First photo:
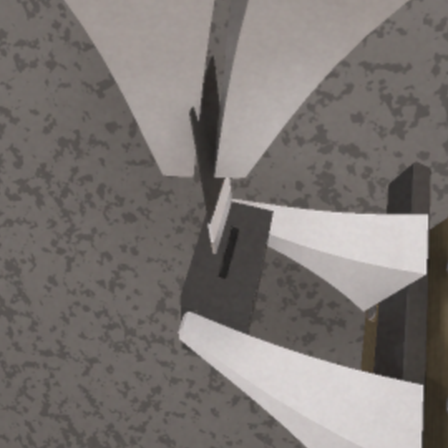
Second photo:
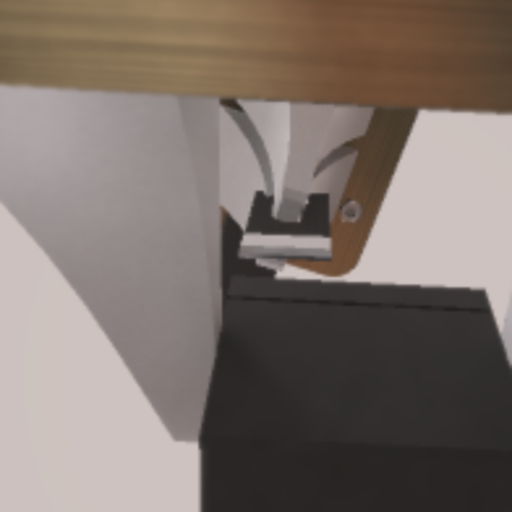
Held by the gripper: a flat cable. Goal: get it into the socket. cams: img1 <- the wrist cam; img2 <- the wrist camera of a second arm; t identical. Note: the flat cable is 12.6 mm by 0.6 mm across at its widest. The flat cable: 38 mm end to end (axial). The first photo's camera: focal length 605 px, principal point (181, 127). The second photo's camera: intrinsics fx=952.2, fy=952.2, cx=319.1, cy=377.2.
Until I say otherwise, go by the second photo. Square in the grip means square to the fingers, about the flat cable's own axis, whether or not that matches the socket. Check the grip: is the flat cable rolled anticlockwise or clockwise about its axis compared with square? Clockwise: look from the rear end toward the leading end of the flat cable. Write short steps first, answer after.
Across its leading end, its midline runs from (238, 255) to (331, 259)
Square in the fingers, that would run from (240, 242) to (328, 271)
So it's rolled about 16° clockwise
So: Clockwise
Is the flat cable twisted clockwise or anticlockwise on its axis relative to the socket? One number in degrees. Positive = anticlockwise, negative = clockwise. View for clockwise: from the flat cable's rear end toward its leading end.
-1
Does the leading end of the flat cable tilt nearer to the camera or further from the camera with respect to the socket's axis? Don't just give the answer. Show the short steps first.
Leading end at (284, 257)
10 mm back along its center line: (287, 237)
If it were straight, that would be at (287, 229)
The difference has a component of 7.9 px further from the camera
At about 6.44 px/mm, that's 7.9 / 6.44 = 1.2 mm
Its rear end leans asin(1.2 / 10) = 7° that way, so its leading end points nearer to the camera
So: Nearer
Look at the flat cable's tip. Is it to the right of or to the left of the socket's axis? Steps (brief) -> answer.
Leading end at (284, 257), socket at (353, 345)
Gap along the axis ≈ 24.5 mm
Pushed straight in, it lands at (276, 344)
Its miss has a component of 76.7 px to the left
Scale that way ≈ 8.79 px/mm
Offset = 76.7 / 8.79 = 8.7 mm
So: Left
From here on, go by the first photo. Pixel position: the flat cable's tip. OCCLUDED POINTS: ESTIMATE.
(222, 226)
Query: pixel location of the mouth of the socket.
(229, 251)
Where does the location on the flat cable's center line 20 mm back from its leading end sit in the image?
(213, 160)
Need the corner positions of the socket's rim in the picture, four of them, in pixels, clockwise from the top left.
(232, 225), (239, 227), (226, 278), (218, 276)
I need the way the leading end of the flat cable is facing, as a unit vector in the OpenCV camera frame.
[0.13, 0.68, 0.72]
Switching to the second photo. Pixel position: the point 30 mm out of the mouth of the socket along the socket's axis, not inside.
(348, 241)
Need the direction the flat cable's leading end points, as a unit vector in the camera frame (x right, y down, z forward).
[0.00, 0.41, -0.91]
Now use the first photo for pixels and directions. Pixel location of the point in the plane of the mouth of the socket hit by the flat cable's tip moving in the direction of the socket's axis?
(218, 283)
